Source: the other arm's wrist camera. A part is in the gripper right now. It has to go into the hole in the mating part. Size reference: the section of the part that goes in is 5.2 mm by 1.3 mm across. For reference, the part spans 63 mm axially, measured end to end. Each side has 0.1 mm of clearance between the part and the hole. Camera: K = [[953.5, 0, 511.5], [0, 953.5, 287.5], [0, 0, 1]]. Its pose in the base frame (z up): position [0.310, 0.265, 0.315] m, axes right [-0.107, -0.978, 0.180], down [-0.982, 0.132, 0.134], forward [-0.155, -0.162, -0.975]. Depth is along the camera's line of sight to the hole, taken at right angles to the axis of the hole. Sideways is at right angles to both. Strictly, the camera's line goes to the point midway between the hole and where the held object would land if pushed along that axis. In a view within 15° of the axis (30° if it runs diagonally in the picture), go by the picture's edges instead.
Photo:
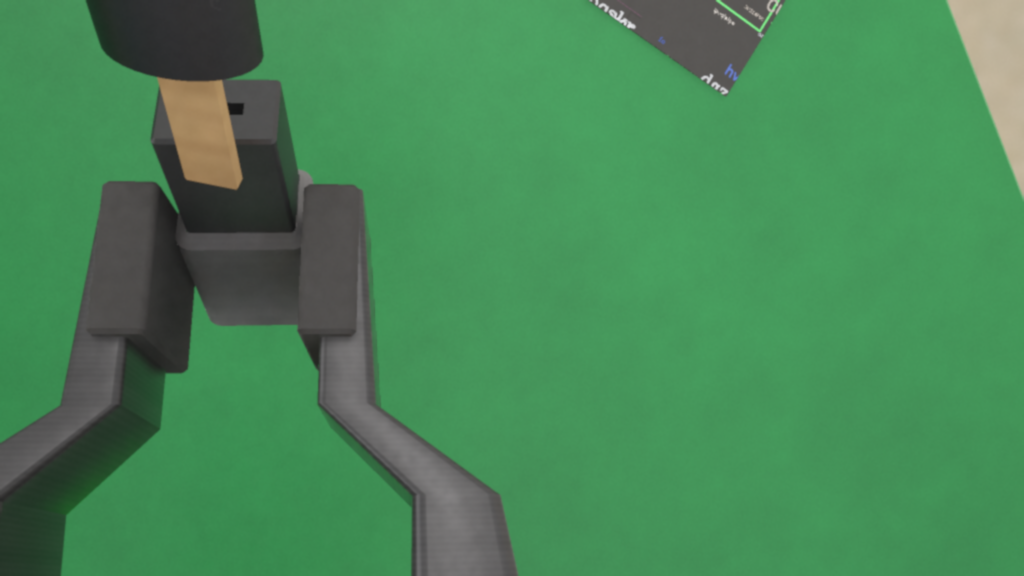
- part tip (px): [214, 180]
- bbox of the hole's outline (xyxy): [188, 102, 244, 114]
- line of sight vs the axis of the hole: 41 deg
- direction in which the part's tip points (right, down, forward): [-0.08, 0.61, 0.79]
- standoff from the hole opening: 2.2 mm
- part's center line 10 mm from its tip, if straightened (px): [192, 112]
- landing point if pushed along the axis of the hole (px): [218, 193]

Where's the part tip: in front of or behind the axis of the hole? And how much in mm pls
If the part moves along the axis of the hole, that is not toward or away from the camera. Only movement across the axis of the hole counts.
in front, 10.5 mm

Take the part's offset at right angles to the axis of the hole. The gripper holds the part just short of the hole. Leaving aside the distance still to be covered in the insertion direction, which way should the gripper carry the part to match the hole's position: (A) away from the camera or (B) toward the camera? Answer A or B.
A

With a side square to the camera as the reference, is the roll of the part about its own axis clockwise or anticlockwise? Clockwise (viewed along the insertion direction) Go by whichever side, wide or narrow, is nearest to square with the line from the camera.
clockwise

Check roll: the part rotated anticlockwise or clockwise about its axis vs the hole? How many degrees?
clockwise, 15 deg

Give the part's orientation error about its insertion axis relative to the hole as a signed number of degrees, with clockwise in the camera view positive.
15°

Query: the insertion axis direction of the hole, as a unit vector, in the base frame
[-0.61, 0.00, -0.79]

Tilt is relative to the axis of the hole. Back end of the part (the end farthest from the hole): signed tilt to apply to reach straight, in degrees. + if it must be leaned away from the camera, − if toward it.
-7°

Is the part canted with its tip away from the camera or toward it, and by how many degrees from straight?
Tip toward the camera, 7°

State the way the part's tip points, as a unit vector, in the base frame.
[-0.71, 0.03, -0.70]

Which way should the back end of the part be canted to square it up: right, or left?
It should be canted left.

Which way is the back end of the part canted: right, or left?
It's canted right.

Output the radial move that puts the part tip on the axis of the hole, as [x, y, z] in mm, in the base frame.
[8.5, -0.3, -6.6]
